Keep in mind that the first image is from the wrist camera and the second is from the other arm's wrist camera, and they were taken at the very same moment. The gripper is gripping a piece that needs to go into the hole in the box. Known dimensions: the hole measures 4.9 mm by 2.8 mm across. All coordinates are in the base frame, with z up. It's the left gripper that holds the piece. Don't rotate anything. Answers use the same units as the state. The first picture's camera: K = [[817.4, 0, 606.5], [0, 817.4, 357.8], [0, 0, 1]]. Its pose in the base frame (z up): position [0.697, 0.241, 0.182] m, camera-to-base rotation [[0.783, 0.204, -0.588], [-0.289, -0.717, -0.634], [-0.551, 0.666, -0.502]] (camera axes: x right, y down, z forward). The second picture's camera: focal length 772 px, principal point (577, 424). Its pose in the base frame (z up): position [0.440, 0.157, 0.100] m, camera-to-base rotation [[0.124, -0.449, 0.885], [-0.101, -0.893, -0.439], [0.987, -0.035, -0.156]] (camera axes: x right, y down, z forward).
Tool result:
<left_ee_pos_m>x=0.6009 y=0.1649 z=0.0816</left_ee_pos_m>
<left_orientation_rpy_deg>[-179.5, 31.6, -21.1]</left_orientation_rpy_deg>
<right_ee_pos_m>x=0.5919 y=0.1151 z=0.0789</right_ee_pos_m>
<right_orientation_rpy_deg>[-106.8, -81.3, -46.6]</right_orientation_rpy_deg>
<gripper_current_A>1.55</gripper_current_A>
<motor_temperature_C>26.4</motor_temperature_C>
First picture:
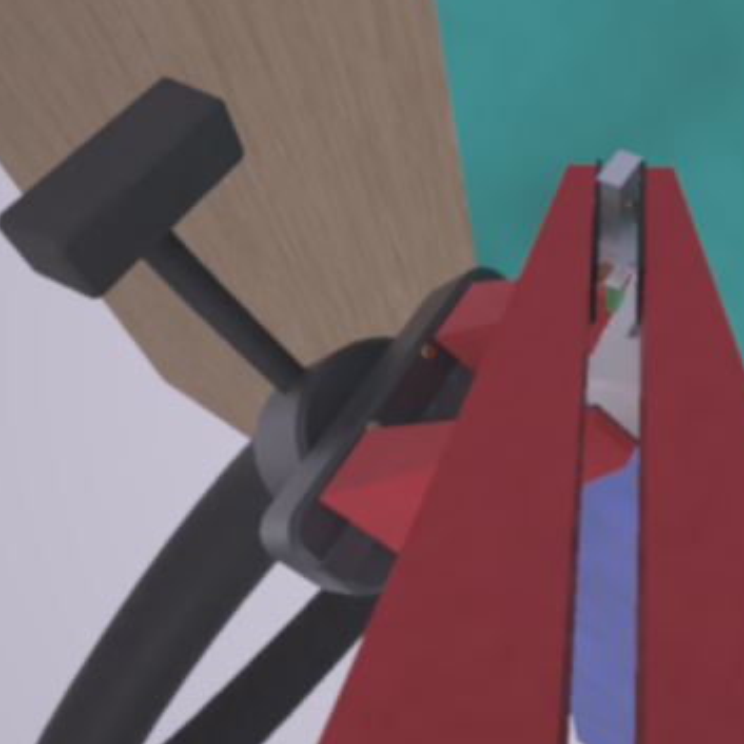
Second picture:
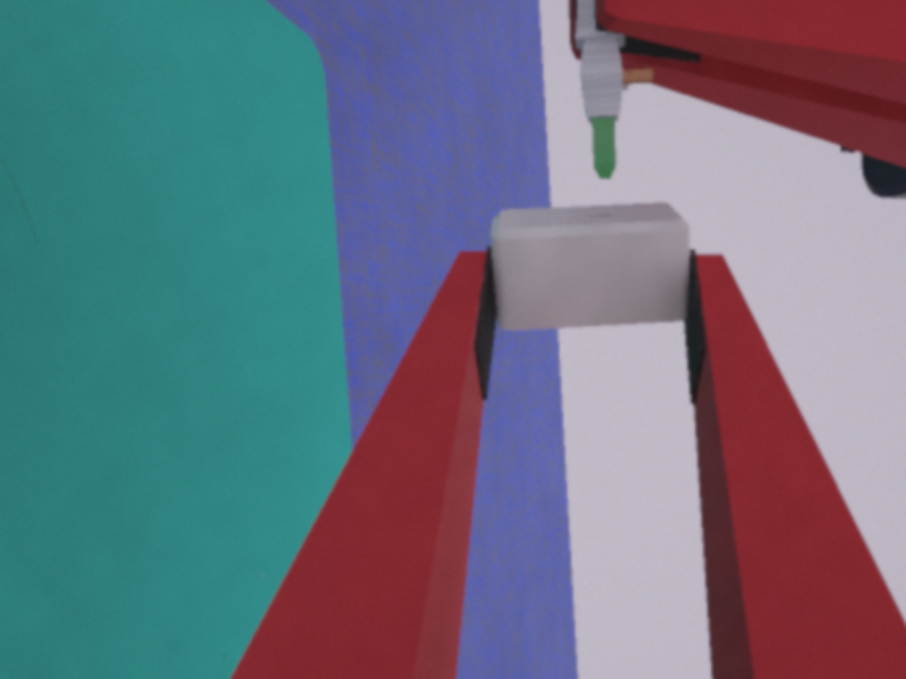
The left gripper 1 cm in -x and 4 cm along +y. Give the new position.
x=0.5909 y=0.2049 z=0.0816
